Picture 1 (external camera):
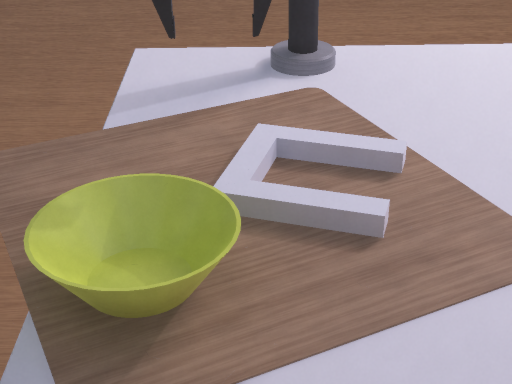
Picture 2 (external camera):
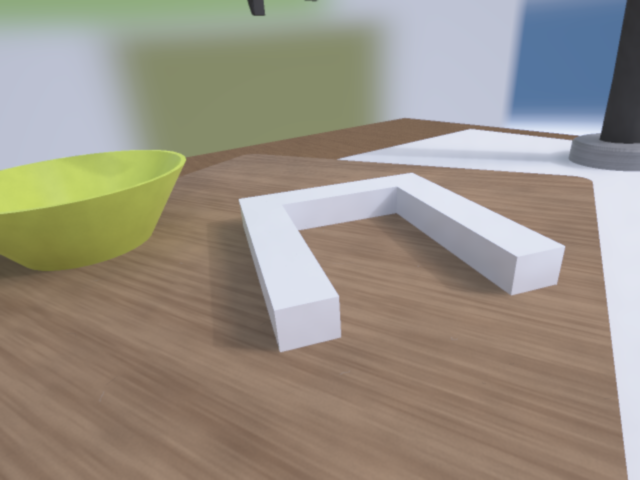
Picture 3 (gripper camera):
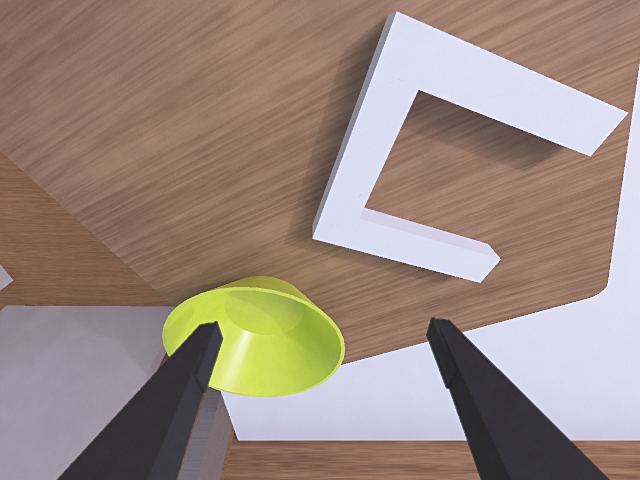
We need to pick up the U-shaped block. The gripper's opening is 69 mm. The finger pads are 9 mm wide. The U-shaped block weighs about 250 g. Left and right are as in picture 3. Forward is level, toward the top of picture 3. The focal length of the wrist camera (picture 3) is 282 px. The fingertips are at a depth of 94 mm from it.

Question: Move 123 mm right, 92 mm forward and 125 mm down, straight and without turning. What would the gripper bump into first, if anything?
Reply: Nothing

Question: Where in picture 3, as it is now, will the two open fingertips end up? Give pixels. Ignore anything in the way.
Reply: (492, 13) and (627, 9)

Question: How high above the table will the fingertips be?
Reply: 27 mm

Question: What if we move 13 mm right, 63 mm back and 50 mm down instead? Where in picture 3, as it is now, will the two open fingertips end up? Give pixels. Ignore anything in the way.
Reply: (286, 328) and (401, 326)

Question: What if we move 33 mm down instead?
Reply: (242, 266) and (403, 262)
